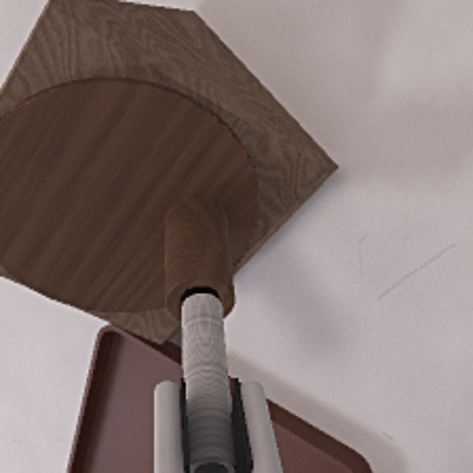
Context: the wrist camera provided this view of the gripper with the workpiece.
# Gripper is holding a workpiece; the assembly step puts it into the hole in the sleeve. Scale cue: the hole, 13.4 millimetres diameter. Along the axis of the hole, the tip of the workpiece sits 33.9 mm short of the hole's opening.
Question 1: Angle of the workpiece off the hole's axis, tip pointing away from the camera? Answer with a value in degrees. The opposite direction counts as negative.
3
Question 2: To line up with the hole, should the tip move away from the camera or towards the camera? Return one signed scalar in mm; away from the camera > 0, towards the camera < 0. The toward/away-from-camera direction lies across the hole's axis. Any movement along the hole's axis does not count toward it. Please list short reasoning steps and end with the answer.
Tip at (201, 308), hole at (200, 302)
Gap along the axis ≈ 33.9 mm
Pushed straight in, it lands at (196, 228)
Its miss has a component of 74.3 px towards the camera
Scale that way ≈ 2.34 px/mm
Offset = 74.3 / 2.34 = 31.8 mm
Final answer: 31.8
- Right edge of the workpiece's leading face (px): (222, 307)
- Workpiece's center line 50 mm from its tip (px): (211, 467)
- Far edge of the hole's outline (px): (201, 316)
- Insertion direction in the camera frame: [0.00, -0.67, 0.74]
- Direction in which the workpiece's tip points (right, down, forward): [0.01, -0.63, 0.78]
